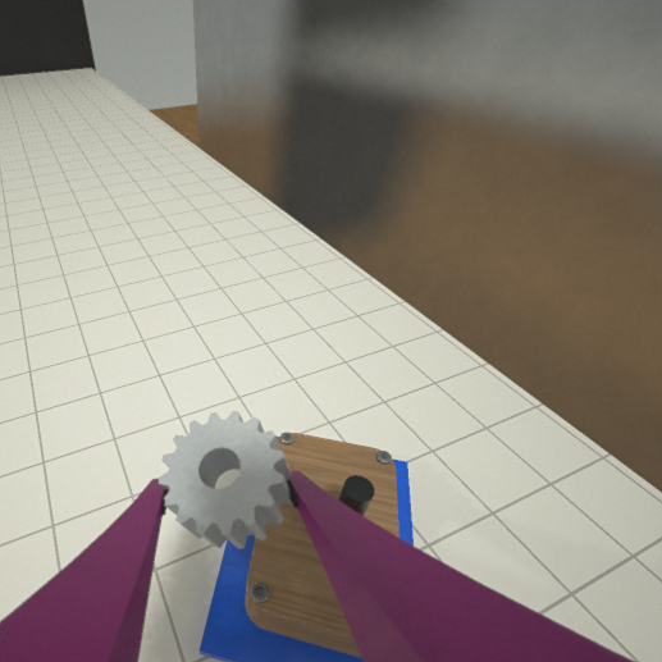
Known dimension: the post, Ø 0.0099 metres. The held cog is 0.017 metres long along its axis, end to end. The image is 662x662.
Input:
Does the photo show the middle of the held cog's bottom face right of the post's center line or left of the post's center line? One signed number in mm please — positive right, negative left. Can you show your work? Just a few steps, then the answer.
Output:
Bottom at (233, 487), post at (359, 488)
Gap along the axis ≈ 5.9 mm
Pushed straight on, it lands at (233, 497)
Its miss has a component of 120.4 px left
Scale that way ≈ 3.13 px/mm
Offset = 120.4 / 3.13 = 38.5 mm
=> -38.5
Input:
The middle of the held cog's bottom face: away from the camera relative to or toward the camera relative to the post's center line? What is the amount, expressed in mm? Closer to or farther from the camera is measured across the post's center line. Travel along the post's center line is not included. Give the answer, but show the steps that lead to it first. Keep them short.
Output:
Bottom at (233, 487), post at (359, 488)
Gap along the axis ≈ 5.9 mm
Pushed straight on, it lands at (233, 497)
Its miss has a component of 44.5 px toward the camera
Scale that way ≈ 2.65 px/mm
Offset = 44.5 / 2.65 = 16.8 mm
=> toward, 16.8 mm
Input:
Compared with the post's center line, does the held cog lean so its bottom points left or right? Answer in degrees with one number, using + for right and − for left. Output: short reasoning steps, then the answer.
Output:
Bottom at (233, 487)
10 mm back along its center line: (225, 476)
If it were straight, that would be at (233, 470)
The difference has a component of 6.2 px left
At about 3.31 px/mm, that's 6.2 / 3.31 = 1.9 mm
Its tail end leans asin(1.9 / 10) = 11° that way, so its bottom points right
=> 11
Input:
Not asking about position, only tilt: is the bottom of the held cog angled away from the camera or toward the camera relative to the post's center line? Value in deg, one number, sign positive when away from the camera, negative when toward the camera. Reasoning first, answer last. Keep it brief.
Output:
Bottom at (233, 487)
10 mm back along its center line: (225, 476)
If it were straight, that would be at (233, 470)
The difference has a component of 7.2 px toward the camera
At about 2.93 px/mm, that's 7.2 / 2.93 = 2.5 mm
Its tail end leans asin(2.5 / 10) = 14° that way, so its bottom points away from the camera
=> 14
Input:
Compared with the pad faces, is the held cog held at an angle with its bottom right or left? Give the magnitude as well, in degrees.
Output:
right, 16°
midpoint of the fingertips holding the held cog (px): (225, 478)
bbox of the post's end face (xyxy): [344, 475, 374, 501]
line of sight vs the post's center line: 34°
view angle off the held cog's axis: 24°
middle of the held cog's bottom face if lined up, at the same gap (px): (363, 478)
